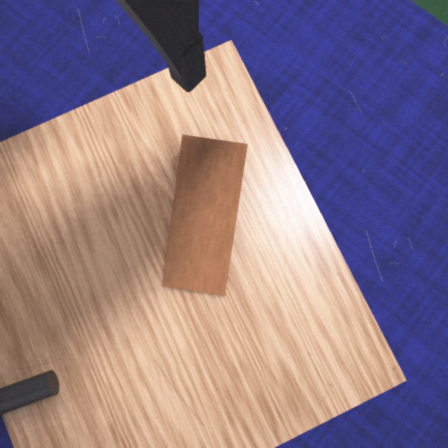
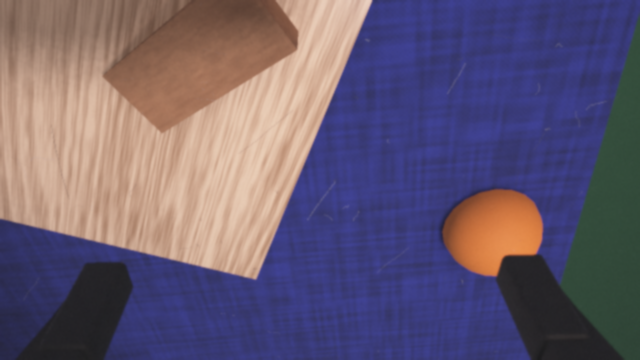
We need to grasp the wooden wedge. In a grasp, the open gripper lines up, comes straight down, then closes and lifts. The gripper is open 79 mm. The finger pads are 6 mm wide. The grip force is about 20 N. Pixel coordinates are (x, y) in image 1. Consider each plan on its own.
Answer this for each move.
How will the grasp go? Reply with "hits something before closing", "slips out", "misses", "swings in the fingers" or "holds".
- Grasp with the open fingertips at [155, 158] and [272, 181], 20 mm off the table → holds
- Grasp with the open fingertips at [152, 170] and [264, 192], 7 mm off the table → holds
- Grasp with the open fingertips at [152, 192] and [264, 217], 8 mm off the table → holds
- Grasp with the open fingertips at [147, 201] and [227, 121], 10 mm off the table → slips out
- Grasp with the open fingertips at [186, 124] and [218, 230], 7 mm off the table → hits something before closing
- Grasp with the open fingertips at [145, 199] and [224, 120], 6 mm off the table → slips out
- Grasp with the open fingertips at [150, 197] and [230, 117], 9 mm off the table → slips out
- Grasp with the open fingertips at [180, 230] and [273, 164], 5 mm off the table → hits something before closing
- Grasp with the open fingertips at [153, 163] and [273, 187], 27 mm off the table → misses
